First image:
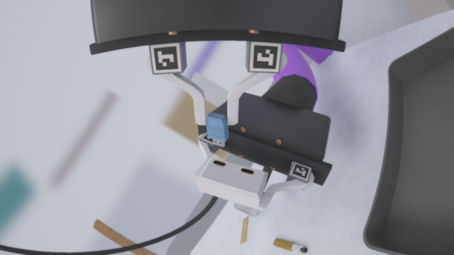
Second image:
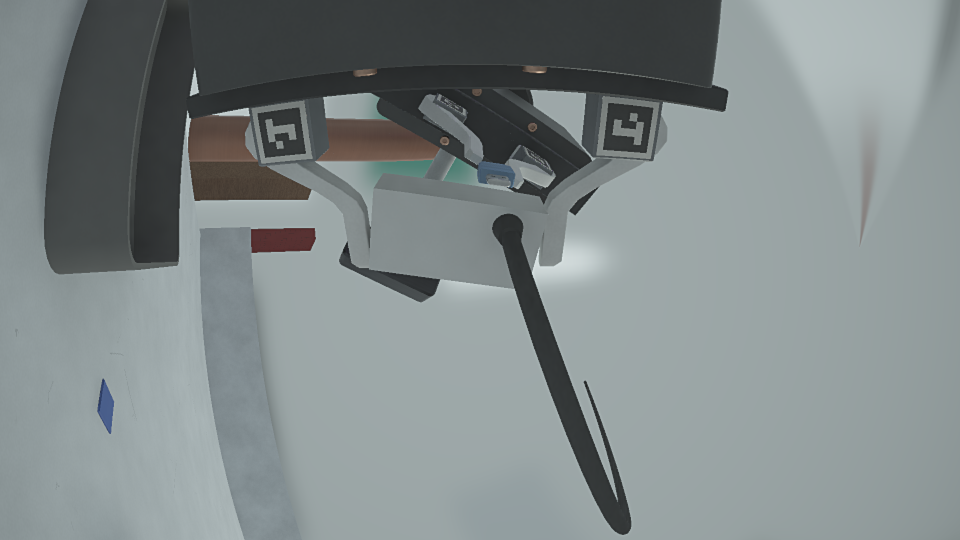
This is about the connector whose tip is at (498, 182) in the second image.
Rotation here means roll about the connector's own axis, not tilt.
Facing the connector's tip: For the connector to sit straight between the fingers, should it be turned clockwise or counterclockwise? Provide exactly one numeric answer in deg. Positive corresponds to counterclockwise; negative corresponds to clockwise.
-23.7
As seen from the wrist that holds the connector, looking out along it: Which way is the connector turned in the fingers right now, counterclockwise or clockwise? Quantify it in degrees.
23.7° clockwise
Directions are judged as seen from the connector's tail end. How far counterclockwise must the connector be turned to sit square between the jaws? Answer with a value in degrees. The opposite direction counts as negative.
+23.7
